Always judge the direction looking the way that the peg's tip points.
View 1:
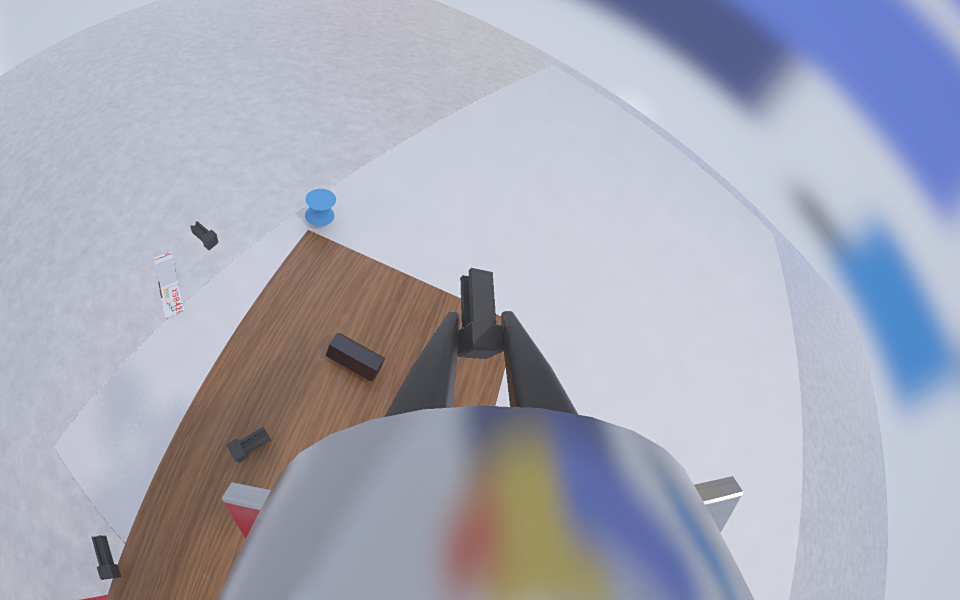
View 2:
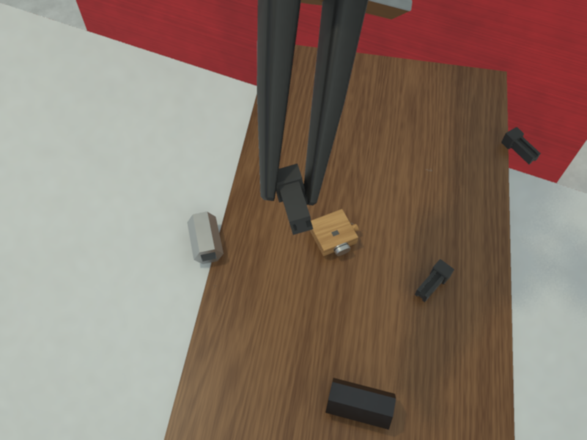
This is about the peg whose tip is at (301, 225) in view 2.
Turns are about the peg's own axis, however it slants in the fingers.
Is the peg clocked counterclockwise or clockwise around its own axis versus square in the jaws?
Clockwise
